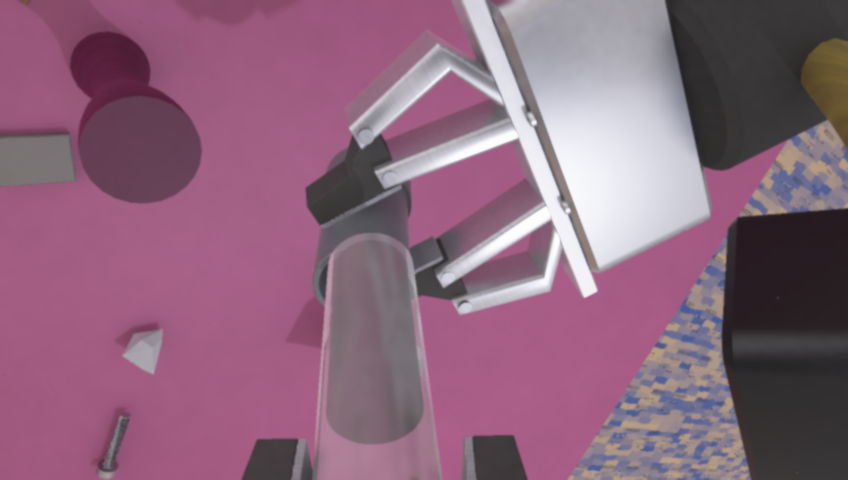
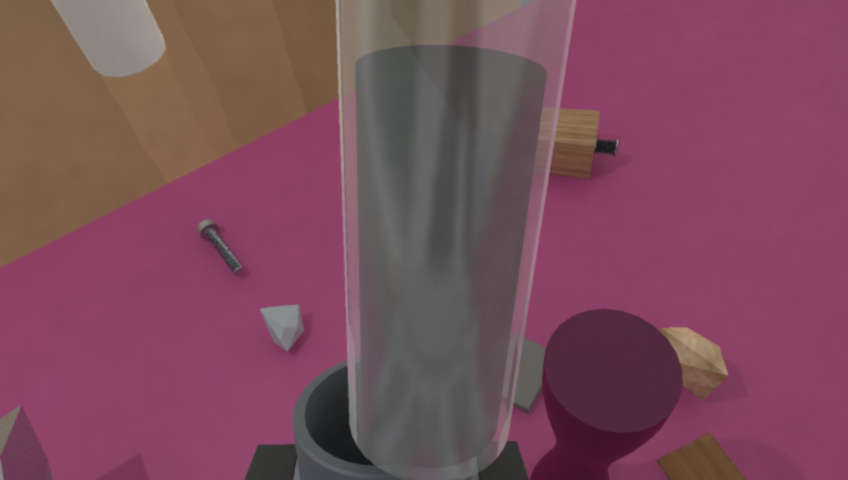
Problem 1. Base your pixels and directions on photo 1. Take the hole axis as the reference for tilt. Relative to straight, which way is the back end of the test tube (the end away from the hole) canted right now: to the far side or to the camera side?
Camera side
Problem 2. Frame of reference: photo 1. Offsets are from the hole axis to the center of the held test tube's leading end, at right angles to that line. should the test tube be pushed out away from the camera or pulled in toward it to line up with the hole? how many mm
pushed out away from the camera, 10 mm
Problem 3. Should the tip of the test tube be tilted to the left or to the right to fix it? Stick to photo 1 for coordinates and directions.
The tip should be tilted to the right.
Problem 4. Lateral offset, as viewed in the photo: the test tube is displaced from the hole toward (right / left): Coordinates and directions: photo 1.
Right
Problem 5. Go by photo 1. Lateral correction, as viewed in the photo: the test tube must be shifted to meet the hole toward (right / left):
Left
